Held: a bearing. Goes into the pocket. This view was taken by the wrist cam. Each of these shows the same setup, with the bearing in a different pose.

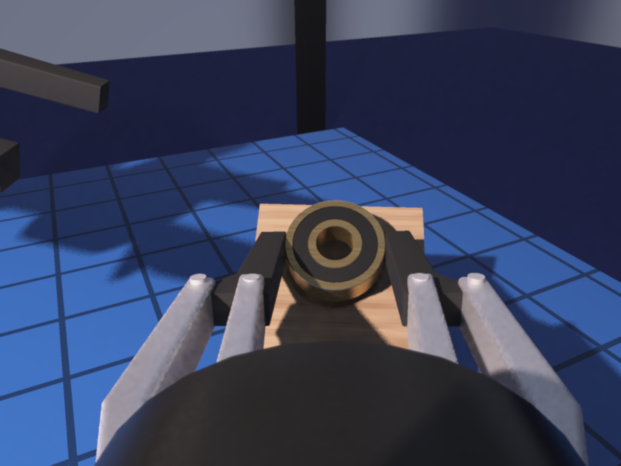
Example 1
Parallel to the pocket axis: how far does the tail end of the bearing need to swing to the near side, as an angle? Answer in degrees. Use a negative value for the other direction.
0
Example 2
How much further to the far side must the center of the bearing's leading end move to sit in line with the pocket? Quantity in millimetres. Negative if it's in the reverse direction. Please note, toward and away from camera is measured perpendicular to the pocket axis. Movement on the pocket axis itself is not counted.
0.0
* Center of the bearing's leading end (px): x=335, y=256
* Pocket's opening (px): x=335, y=261
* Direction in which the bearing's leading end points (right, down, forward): [0.05, 0.47, 0.88]

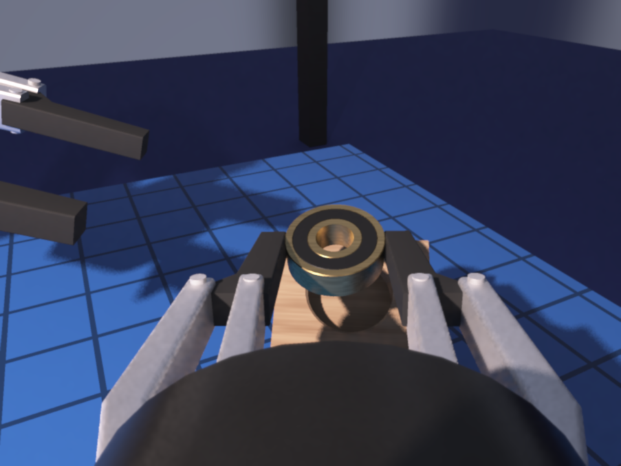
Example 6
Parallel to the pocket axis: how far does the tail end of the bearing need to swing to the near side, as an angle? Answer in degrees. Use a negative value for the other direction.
17
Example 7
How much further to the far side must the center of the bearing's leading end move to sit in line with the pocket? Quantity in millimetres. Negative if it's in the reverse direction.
-0.2
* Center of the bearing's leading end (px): x=335, y=258
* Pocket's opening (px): x=350, y=289
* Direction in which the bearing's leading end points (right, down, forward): [0.06, 0.71, 0.71]

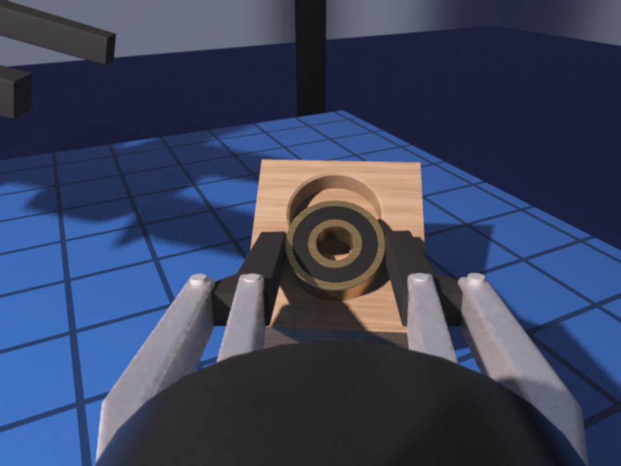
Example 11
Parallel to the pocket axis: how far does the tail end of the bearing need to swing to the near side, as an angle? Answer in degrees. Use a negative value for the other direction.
0
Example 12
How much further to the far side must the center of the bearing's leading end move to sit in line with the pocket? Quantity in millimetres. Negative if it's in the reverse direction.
19.5
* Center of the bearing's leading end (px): x=335, y=256
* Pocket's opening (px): x=335, y=212
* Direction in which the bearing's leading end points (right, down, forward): [0.05, 0.47, 0.88]

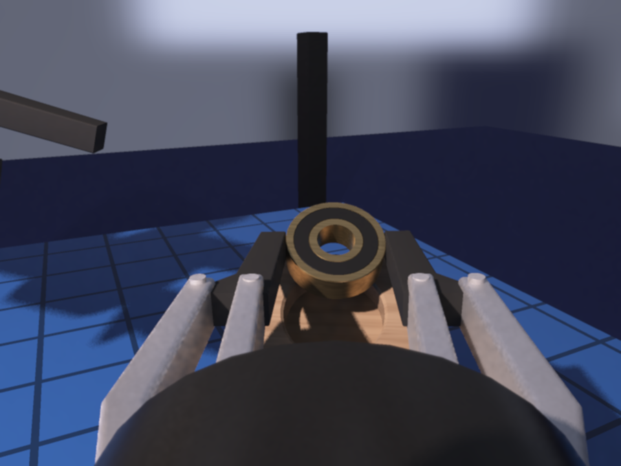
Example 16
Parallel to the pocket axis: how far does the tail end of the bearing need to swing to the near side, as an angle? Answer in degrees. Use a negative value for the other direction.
0
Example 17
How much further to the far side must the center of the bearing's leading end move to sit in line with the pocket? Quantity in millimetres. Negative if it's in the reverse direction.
-19.9
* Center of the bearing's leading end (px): x=334, y=257
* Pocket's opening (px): x=333, y=310
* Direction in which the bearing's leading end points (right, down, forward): [-0.03, 0.62, 0.78]

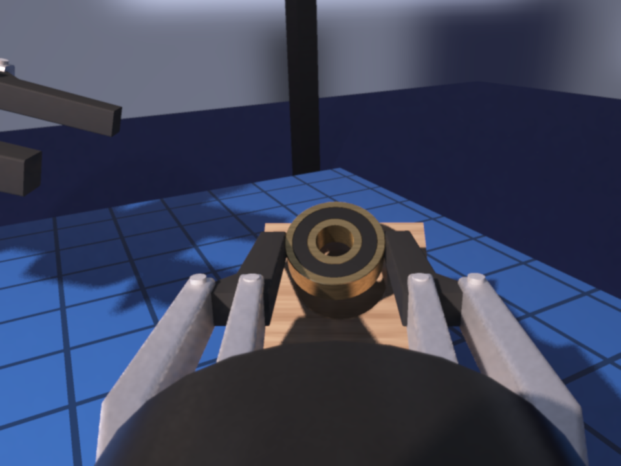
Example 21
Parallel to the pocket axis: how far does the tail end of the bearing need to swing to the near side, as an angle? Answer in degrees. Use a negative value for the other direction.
1
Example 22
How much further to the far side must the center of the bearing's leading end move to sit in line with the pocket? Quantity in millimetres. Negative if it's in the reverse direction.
-1.3
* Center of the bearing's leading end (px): x=335, y=257
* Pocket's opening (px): x=340, y=274
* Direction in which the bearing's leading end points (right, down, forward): [0.07, 0.58, 0.81]

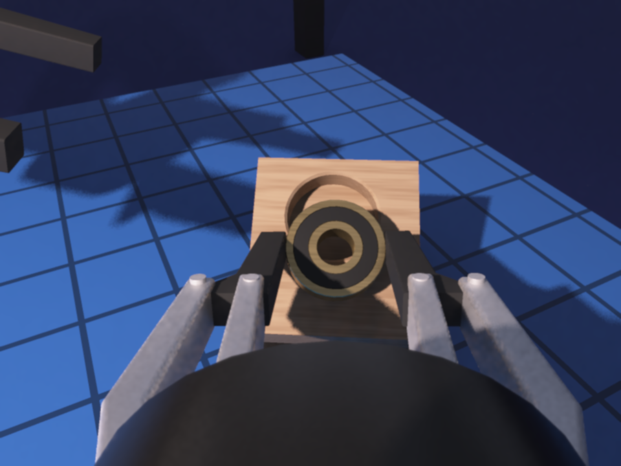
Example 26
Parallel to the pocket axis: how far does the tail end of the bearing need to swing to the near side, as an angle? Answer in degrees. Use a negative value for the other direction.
-3
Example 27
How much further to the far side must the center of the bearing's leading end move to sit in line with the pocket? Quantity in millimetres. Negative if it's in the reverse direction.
17.6
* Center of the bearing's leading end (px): x=334, y=253
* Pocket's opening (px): x=332, y=215
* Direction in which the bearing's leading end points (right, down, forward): [0.01, 0.27, 0.96]

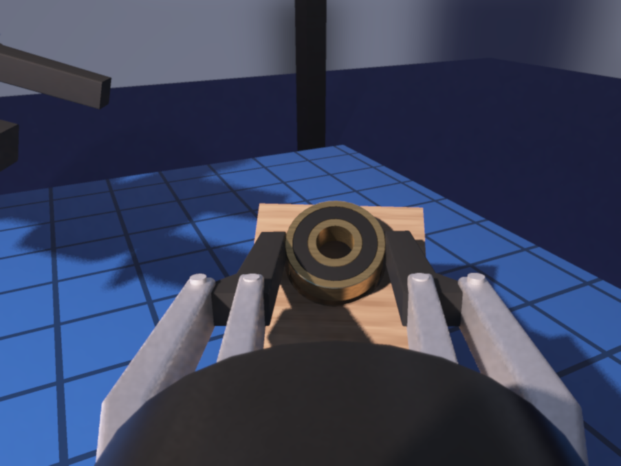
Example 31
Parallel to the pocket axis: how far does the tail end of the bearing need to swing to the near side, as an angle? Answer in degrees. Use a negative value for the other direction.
-1
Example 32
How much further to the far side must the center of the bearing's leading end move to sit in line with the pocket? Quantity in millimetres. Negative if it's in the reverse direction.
-0.1
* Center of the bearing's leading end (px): x=335, y=256
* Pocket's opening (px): x=335, y=259
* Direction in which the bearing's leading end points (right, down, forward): [0.04, 0.51, 0.86]

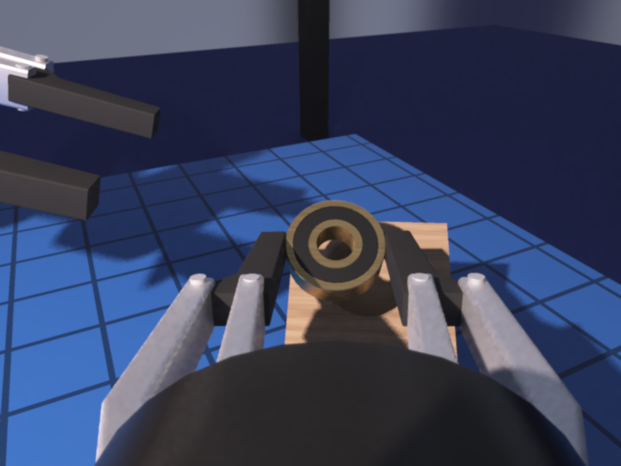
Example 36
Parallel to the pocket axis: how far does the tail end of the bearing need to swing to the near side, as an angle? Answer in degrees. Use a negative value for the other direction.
0
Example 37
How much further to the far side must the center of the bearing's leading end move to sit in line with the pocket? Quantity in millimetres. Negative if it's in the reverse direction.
3.1
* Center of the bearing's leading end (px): x=334, y=255
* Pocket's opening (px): x=367, y=273
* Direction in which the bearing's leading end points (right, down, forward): [0.01, 0.46, 0.89]
